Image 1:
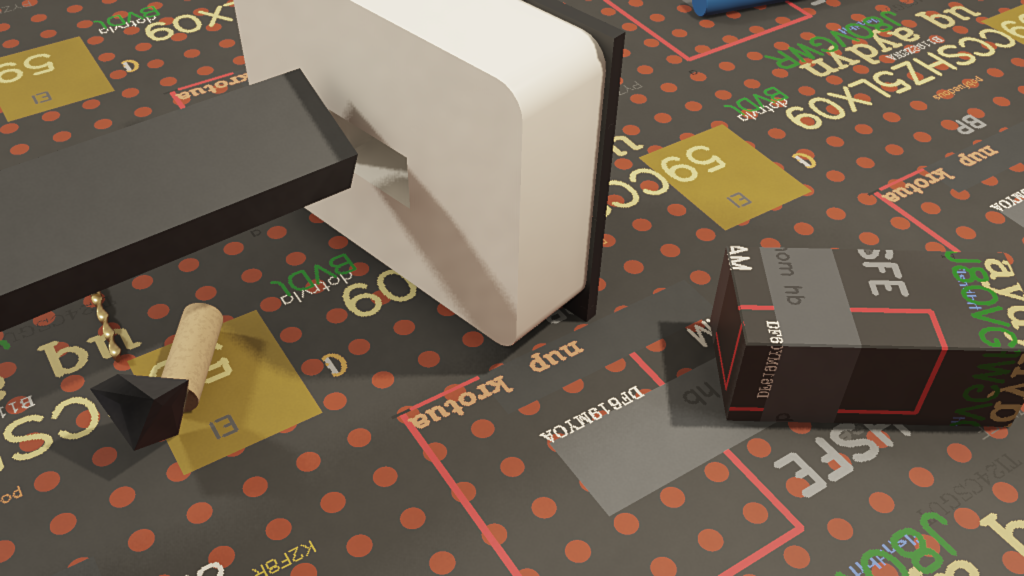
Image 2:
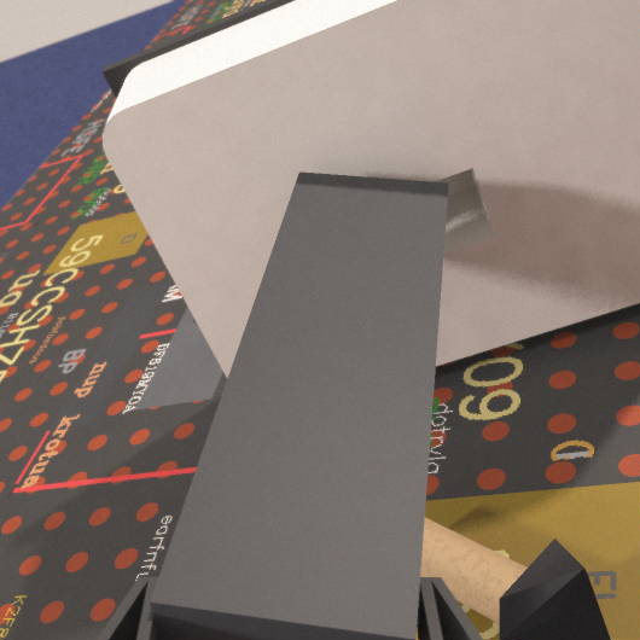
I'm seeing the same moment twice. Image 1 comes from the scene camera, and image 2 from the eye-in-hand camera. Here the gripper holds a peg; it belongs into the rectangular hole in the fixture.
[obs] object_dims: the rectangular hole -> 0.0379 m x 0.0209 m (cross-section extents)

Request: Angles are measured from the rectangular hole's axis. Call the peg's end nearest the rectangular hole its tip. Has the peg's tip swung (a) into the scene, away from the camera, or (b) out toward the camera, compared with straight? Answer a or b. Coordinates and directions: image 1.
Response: b

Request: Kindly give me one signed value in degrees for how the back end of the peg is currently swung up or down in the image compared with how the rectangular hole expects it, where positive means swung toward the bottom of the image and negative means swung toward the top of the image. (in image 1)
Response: -7.2°

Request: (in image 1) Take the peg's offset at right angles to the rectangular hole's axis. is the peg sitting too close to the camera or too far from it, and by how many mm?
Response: too close to the camera, 3 mm

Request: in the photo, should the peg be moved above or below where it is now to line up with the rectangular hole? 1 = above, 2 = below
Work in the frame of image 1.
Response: 2

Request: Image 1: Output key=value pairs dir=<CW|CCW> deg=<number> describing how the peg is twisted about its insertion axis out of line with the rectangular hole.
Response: dir=CW deg=21.8
